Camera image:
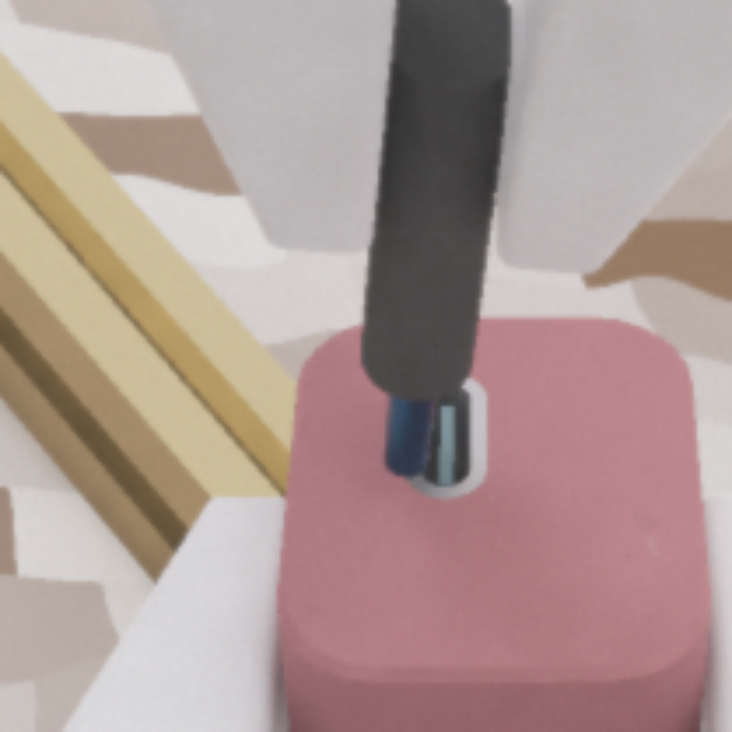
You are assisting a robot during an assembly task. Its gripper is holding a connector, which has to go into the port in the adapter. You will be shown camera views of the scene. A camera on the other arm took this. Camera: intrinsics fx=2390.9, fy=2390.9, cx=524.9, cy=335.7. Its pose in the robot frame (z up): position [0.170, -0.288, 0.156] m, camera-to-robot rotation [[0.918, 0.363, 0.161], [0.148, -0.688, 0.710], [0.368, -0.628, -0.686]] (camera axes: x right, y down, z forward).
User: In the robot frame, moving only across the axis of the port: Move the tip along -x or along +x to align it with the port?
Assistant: +x
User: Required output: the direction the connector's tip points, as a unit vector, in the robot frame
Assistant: [0.27, -0.06, -0.96]
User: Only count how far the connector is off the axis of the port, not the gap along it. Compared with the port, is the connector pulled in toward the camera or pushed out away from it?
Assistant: Pulled in
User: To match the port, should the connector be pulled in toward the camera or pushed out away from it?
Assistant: Pushed out
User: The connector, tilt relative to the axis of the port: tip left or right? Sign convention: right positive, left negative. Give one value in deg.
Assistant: -6
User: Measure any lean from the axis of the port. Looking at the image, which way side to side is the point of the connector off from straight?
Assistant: Left
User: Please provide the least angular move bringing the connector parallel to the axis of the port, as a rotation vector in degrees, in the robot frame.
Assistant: [1, -6, 1]
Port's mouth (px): (446, 434)
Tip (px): (406, 429)
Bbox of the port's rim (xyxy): [420, 385, 471, 486]
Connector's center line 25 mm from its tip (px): (446, 80)
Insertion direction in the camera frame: [0.00, 0.74, 0.67]
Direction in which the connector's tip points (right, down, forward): [-0.11, 0.74, 0.66]
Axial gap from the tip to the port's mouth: 2.0 mm
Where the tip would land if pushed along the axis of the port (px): (408, 454)
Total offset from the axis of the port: 2.7 mm
